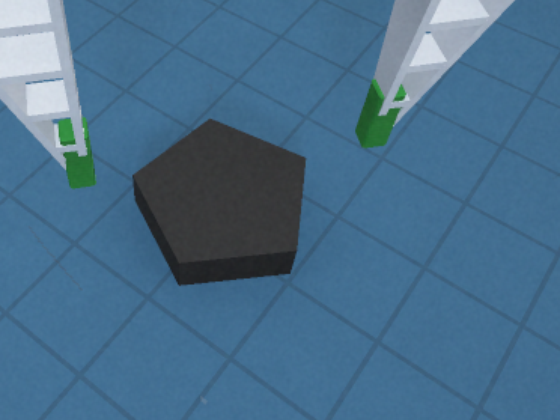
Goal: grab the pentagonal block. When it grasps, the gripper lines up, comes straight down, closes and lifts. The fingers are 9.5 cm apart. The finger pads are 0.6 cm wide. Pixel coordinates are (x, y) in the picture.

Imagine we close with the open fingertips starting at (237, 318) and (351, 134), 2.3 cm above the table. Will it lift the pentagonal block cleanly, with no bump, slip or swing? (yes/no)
no
